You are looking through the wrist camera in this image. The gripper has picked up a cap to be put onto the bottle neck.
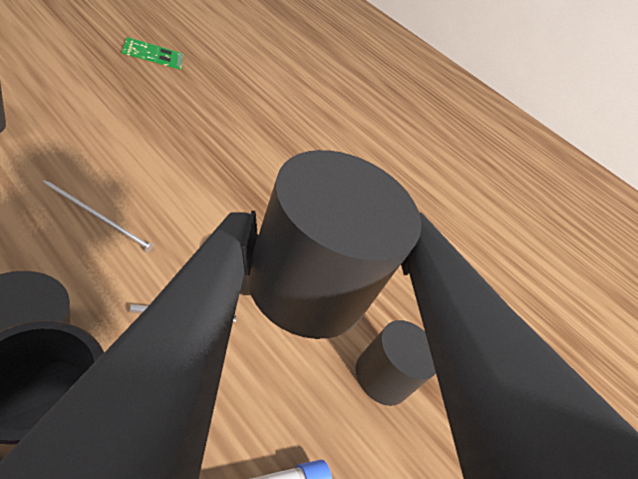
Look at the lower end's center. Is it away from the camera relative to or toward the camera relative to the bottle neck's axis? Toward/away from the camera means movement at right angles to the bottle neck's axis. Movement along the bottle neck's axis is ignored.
Away
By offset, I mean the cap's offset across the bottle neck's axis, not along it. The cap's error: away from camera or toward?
Away from the camera.
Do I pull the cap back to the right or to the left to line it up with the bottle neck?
left
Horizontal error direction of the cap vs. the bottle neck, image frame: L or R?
R
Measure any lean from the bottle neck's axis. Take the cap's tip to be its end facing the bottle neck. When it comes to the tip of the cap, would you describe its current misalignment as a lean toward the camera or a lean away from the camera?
Away
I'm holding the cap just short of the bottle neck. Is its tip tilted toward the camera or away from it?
Away from the camera.
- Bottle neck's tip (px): [34, 375]
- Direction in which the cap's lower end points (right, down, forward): [-0.31, 0.65, 0.70]
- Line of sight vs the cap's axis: 40 deg
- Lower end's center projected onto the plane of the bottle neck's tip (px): [290, 313]
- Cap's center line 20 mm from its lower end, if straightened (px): [338, 232]
